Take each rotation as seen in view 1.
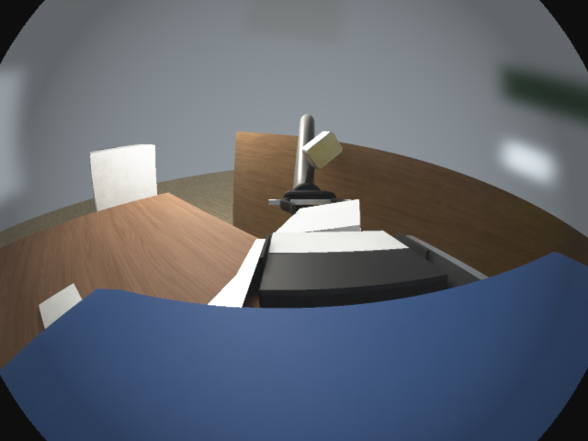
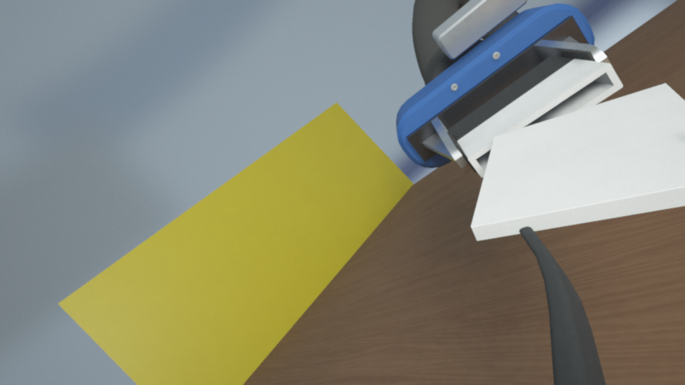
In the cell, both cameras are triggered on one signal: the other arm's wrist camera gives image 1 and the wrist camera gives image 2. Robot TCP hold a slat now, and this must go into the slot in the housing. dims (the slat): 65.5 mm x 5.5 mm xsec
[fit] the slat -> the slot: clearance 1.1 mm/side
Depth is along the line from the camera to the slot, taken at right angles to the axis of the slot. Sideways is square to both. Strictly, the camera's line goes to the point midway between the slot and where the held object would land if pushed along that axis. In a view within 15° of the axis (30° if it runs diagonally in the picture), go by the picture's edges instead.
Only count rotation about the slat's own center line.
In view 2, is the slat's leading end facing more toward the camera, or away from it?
Away

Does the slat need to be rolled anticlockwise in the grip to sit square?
No
